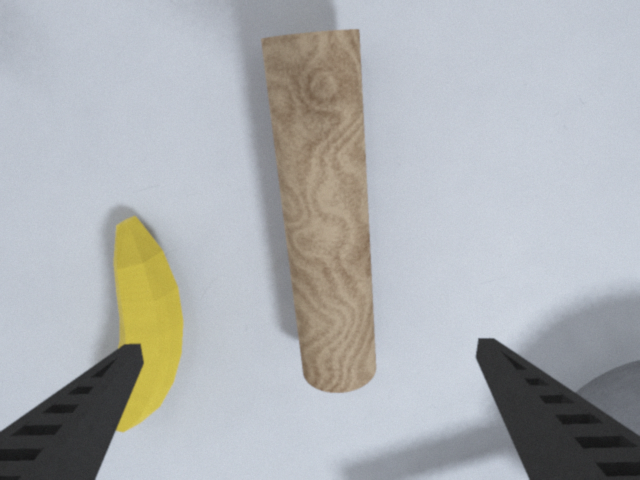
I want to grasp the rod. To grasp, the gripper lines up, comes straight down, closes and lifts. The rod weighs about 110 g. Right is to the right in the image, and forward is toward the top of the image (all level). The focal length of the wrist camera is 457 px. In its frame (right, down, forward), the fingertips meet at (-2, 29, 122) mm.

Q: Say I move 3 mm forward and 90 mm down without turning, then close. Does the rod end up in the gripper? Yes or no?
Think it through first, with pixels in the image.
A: Open fingertips: (210, 224) and (409, 222)
Their height above the table: 21 mm
Way in: clear.
The fingers overlap it by 17 mm from their tips.
Width at the pads: 37 mm
Once gripped, the pads press on it about 5° from head-on.
Weight: about 110 g
Center of mass: (326, 225), 2 mm horizontally from the middle of where it's gripped
The pads can hold that.
Answer: Yes

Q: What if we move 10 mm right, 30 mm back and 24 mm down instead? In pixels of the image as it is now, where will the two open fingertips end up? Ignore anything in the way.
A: (209, 383) and (471, 378)

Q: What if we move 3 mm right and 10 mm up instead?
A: (142, 378) and (504, 372)

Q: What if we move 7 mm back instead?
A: (146, 373) and (473, 367)

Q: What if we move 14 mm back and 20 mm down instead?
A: (170, 350) and (449, 345)
